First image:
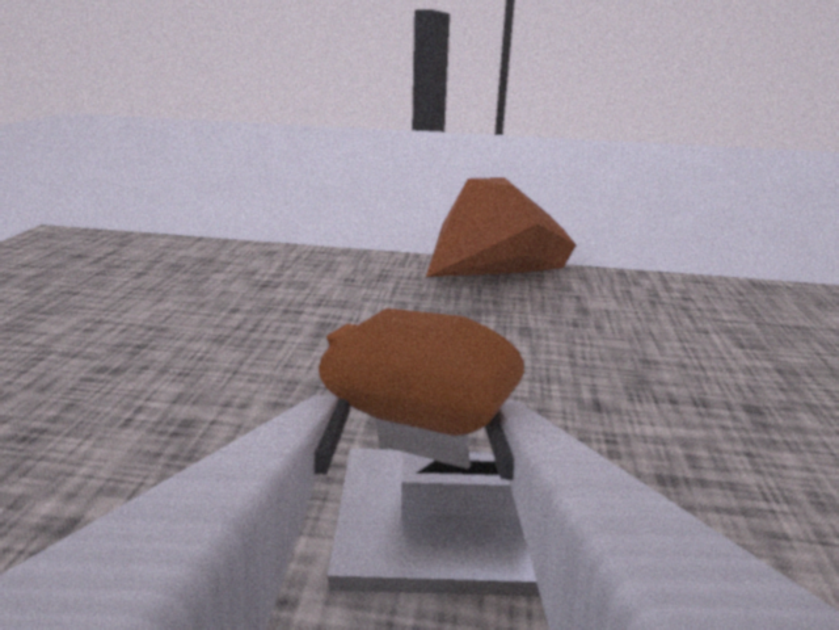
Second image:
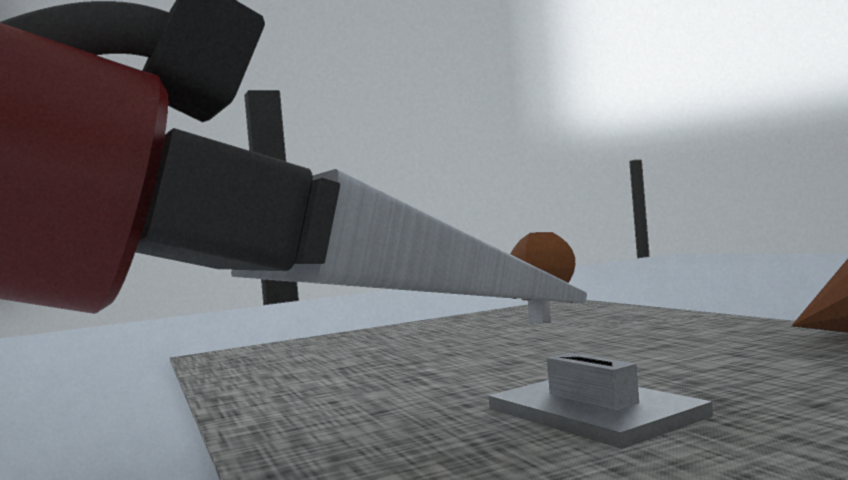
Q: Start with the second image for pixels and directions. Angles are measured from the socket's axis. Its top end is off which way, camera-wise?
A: Away from the camera.

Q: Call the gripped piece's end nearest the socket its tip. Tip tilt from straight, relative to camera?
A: 9° toward the camera.

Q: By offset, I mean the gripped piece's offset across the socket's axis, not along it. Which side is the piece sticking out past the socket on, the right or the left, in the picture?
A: left

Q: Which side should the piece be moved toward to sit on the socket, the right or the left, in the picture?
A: right

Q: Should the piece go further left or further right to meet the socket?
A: right
